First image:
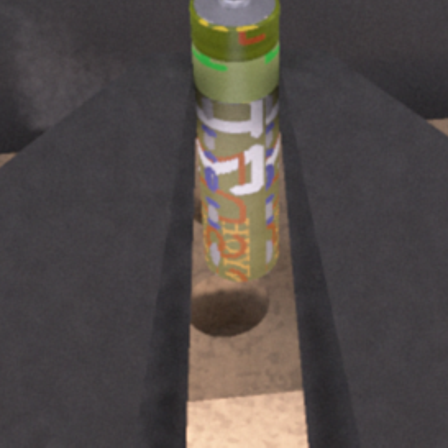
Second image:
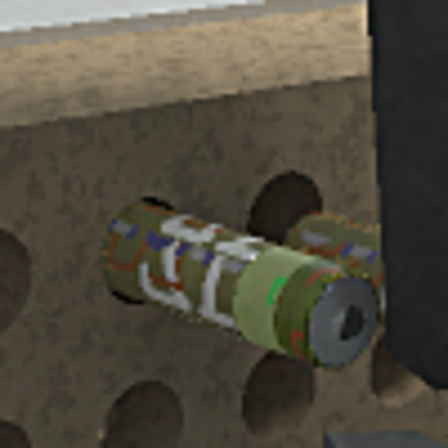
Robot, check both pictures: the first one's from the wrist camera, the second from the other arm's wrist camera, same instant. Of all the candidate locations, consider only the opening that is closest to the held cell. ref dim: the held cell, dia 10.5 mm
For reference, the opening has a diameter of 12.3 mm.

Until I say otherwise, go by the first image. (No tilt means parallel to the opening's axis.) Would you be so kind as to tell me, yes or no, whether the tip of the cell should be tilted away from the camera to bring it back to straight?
No
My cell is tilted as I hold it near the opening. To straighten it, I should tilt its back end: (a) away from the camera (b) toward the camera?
a
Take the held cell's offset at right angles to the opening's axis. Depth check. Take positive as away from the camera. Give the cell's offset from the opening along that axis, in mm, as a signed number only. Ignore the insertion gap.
+1.8
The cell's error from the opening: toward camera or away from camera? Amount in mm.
Away from camera, 1.8 mm.
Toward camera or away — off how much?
1.8 mm away from the camera.
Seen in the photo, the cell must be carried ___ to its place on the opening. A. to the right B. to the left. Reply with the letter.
B
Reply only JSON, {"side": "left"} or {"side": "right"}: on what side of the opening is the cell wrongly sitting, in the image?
{"side": "right"}
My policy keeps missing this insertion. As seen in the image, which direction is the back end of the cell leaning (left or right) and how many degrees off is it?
Right, 3 degrees
